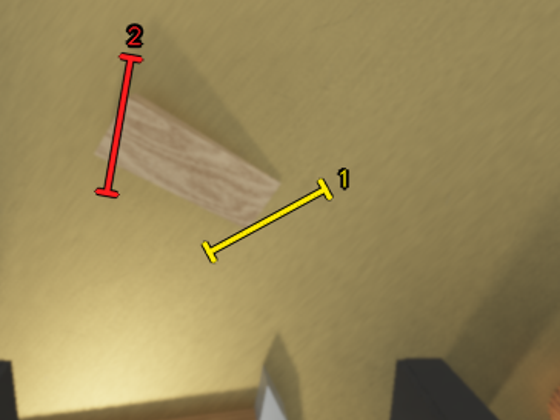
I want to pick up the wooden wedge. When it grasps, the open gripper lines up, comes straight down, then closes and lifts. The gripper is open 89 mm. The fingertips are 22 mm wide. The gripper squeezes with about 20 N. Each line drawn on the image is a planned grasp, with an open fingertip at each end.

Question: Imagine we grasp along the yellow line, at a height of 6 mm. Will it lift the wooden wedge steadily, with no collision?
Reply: No
